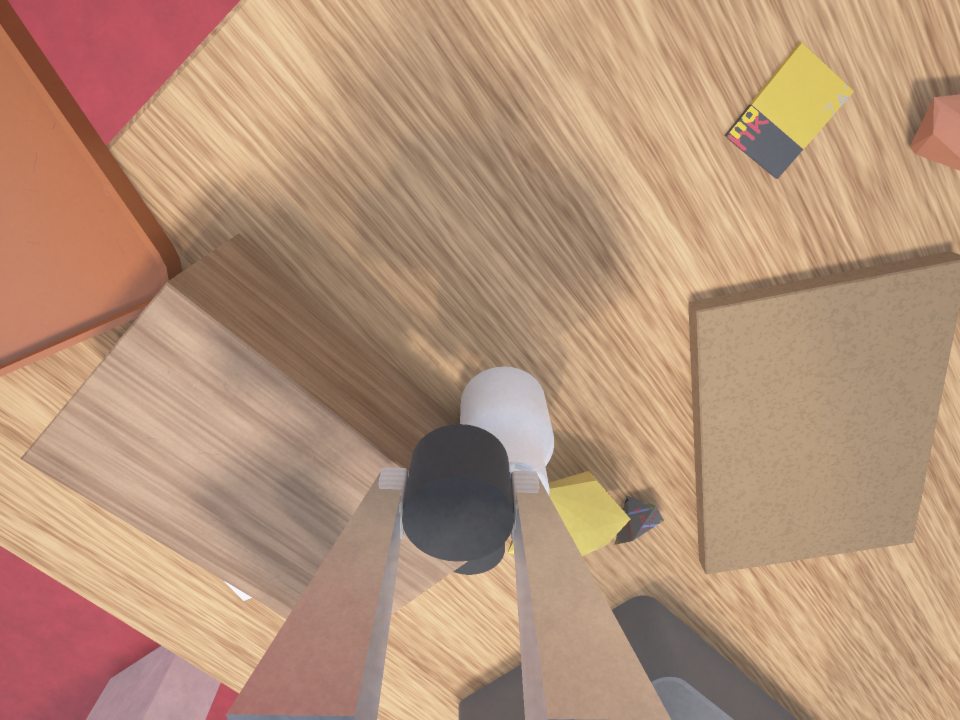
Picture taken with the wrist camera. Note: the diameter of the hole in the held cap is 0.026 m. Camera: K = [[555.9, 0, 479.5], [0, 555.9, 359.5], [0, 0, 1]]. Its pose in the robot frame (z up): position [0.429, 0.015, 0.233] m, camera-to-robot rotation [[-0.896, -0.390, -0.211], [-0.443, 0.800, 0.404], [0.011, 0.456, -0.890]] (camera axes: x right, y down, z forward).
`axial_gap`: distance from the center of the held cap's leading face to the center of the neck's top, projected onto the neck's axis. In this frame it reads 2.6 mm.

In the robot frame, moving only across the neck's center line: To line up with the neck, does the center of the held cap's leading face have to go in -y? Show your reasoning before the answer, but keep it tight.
Move right ≈ 15.8 mm, along [-0.88, -0.47, 0.00]
Move away from the camera ≈ 14.5 mm, along [-0.47, 0.88, 0.00]
y: 15.8 × -0.47 + 14.5 × 0.88 = 5.3 mm
Final answer: No

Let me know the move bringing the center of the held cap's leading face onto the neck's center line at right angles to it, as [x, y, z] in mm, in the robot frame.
[-20.7, 5.3, 0.0]

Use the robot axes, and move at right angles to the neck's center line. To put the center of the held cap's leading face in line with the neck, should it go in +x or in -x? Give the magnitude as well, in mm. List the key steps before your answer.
Move right ≈ 15.8 mm, along [-0.88, -0.47, 0.00]
Move away from the camera ≈ 14.5 mm, along [-0.47, 0.88, 0.00]
x: 15.8 × -0.88 + 14.5 × -0.47 = -20.7 mm
Final answer: -x, 20.7 mm

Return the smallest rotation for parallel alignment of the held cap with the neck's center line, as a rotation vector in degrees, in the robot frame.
[0, 0, 0]

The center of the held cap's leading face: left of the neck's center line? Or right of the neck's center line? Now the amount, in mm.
Left, 15.8 mm

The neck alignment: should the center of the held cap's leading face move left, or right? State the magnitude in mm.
Right, 15.8 mm

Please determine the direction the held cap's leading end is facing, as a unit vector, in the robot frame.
[0.00, 0.00, -1.00]

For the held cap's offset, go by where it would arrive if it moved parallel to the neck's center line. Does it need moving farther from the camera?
Yes.

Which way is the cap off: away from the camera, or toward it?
toward

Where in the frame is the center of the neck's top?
(511, 493)

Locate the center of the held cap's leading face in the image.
(460, 464)

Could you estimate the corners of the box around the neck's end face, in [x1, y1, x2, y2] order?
[474, 464, 547, 521]

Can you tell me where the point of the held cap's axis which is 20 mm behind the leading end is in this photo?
(458, 510)

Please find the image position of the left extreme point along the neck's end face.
(474, 495)

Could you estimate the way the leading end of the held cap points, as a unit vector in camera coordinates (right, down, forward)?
[-0.01, -0.46, 0.89]

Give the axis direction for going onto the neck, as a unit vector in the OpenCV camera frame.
[-0.01, -0.46, 0.89]

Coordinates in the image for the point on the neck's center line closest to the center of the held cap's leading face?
(511, 499)

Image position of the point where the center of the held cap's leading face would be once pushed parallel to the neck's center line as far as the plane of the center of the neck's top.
(460, 459)
